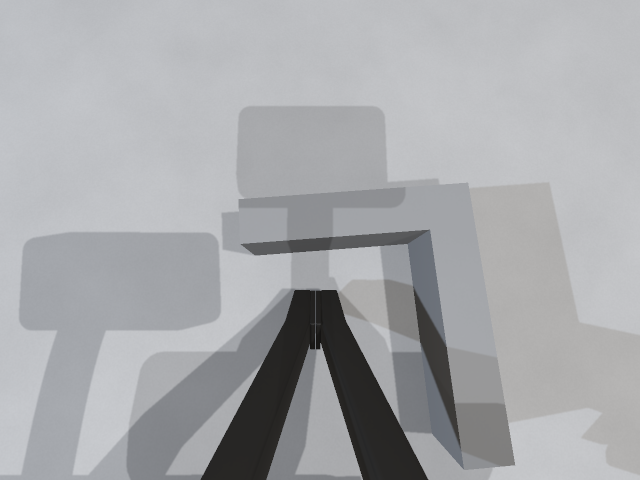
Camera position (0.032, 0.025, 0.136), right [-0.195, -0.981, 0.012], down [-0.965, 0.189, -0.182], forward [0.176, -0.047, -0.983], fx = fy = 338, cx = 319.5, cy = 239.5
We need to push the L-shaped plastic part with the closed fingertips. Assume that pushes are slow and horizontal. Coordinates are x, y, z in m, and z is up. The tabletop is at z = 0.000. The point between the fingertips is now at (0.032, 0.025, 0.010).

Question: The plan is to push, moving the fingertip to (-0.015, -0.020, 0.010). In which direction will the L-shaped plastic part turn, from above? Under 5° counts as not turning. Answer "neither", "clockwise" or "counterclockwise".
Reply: counterclockwise
